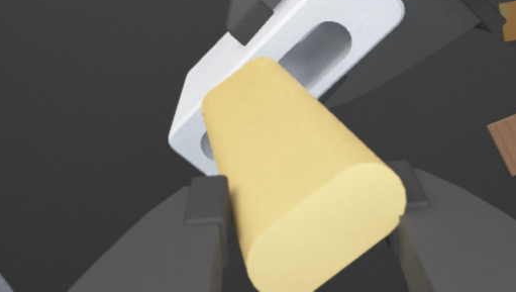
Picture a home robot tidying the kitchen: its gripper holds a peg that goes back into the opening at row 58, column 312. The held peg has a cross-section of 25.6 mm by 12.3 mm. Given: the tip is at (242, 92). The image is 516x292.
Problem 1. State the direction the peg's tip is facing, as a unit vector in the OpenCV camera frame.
[-0.16, -0.17, 0.97]
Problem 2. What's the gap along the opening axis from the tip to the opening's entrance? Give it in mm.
13 mm
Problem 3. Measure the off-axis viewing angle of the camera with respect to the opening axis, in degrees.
23°
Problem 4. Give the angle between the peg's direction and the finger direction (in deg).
12°
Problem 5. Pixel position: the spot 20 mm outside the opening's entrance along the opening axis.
(317, 88)
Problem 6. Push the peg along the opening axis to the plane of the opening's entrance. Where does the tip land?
(244, 73)
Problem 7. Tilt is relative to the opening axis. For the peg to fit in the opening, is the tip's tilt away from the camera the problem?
Yes
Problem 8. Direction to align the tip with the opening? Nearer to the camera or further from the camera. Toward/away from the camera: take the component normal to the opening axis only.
nearer
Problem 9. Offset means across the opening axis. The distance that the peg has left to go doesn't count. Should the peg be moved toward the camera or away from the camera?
toward the camera
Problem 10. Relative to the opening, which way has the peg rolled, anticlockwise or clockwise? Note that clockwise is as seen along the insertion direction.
clockwise
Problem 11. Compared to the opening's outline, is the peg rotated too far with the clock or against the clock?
with
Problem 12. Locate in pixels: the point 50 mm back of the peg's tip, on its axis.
(280, 154)
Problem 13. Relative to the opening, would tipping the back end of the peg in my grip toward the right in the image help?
No
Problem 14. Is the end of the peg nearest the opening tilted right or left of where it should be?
left
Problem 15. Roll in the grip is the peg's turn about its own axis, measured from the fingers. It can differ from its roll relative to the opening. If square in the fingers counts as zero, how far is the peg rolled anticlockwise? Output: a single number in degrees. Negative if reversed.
+30
